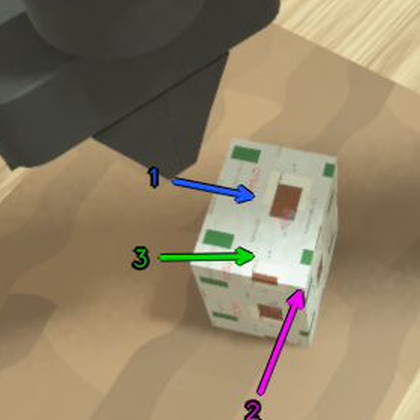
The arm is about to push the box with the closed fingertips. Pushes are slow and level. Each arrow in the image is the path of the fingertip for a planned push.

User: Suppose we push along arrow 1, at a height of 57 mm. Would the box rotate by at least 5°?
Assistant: Yes
